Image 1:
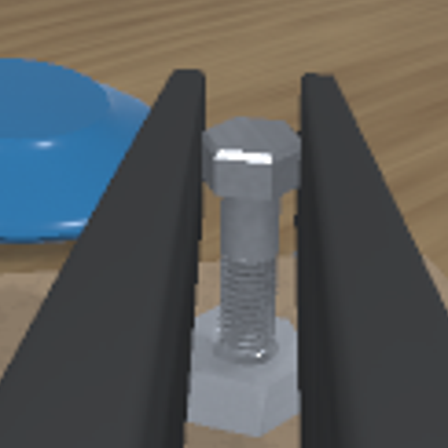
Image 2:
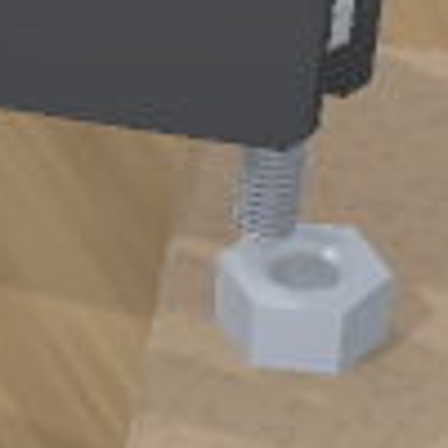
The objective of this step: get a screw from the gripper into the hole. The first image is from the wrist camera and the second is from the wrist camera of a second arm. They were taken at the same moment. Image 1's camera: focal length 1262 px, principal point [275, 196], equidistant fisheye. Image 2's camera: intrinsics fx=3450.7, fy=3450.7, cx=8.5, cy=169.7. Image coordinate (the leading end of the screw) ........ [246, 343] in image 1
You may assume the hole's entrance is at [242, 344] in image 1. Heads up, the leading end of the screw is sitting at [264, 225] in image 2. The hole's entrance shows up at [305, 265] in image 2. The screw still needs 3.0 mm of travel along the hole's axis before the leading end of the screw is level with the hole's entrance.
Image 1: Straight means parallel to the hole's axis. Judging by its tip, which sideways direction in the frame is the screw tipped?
Right
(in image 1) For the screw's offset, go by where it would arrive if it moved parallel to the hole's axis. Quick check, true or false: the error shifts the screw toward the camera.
True
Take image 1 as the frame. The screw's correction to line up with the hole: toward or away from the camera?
Away
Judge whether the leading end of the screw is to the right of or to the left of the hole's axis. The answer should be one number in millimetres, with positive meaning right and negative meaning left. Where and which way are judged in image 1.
0.4
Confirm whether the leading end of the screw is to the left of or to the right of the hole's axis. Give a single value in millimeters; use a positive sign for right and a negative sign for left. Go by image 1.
0.4
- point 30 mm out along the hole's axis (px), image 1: [280, 92]
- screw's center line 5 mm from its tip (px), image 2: [270, 176]
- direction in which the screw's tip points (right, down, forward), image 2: [-0.07, 0.88, 0.48]
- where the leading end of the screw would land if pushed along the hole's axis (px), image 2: [262, 252]
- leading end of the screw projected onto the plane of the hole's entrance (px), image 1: [242, 366]
